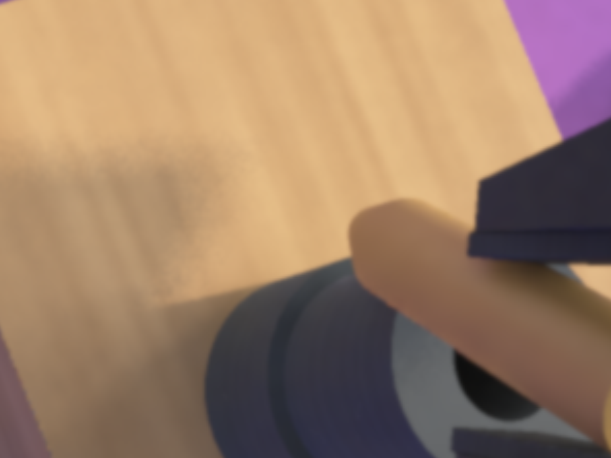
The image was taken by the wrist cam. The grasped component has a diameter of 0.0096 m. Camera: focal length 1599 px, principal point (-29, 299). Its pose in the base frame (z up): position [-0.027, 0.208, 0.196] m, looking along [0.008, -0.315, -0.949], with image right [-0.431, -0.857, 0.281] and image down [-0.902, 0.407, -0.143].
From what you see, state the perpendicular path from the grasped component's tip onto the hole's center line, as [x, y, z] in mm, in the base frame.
[-17.4, -8.0, 0.0]
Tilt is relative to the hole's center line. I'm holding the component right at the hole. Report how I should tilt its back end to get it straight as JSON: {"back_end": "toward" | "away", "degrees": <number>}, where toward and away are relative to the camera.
{"back_end": "away", "degrees": 8}
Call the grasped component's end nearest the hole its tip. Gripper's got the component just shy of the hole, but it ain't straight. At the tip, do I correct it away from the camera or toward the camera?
Toward
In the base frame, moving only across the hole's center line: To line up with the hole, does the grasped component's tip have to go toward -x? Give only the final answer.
Yes
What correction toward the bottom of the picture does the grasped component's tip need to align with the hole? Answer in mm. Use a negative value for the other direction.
+15
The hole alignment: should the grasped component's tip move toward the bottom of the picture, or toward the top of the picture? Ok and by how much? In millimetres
Down, 15 mm
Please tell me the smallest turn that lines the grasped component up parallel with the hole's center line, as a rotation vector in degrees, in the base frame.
[13, 24, 0]
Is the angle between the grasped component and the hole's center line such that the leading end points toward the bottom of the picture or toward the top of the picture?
Up
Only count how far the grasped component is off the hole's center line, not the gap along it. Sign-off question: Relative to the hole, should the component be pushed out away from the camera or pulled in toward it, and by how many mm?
Out away from the camera, 11 mm
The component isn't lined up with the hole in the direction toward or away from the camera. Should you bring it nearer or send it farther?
Farther
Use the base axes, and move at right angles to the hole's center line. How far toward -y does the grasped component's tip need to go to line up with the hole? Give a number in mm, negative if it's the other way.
+8
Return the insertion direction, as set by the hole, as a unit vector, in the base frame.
[0.00, 0.00, -1.00]
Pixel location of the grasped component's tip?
(370, 230)
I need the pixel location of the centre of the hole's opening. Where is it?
(505, 361)
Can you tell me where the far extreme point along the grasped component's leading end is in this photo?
(393, 226)
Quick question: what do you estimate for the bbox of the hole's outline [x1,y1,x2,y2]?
[453, 302, 557, 421]
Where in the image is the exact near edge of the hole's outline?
(455, 375)
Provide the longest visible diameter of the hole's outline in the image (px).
121 px
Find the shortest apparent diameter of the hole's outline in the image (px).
102 px
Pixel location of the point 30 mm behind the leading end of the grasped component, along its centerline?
(551, 338)
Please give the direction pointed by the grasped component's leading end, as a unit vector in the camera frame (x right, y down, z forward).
[-0.24, -0.32, 0.92]
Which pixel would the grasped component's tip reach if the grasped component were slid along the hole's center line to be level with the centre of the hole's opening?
(364, 233)
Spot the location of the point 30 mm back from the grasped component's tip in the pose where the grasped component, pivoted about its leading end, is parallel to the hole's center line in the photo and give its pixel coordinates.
(571, 159)
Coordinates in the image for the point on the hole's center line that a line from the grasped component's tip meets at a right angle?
(513, 360)
